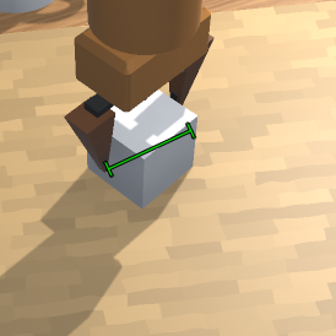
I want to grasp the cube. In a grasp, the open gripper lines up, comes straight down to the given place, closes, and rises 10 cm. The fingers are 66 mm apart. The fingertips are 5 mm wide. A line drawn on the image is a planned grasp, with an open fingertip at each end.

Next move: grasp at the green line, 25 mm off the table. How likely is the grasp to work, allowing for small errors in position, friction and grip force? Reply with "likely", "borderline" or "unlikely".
likely
